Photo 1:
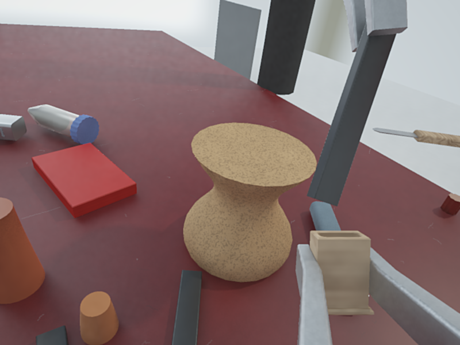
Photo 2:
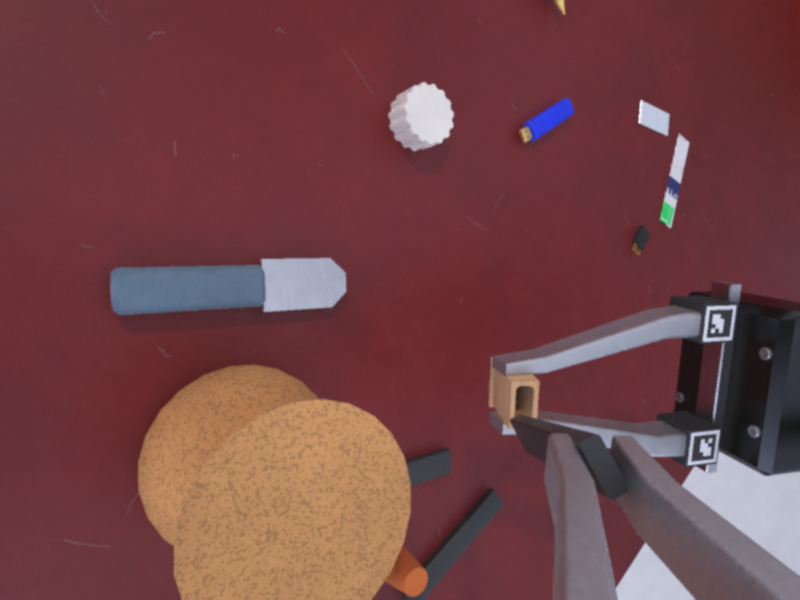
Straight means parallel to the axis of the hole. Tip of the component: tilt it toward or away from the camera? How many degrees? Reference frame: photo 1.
Away, 10°
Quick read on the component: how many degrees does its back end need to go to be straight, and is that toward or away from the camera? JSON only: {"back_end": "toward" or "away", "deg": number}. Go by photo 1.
{"back_end": "toward", "deg": 10}
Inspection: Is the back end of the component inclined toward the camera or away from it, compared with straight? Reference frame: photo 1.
The back end is inclined 10° away from the camera.
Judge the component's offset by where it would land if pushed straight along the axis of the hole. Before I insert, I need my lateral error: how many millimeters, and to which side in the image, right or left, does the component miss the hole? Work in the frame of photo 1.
6.6 mm, left
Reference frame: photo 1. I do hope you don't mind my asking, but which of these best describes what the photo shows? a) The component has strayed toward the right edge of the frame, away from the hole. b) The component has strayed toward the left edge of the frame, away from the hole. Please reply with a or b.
b
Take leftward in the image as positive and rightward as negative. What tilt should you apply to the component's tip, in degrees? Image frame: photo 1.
-17°
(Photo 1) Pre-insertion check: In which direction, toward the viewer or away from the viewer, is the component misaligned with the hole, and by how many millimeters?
Away from the viewer, 1.4 mm
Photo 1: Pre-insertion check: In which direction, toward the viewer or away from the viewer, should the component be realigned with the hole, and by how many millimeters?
Toward the viewer, 1.4 mm
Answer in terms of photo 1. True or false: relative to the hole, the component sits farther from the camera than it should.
True
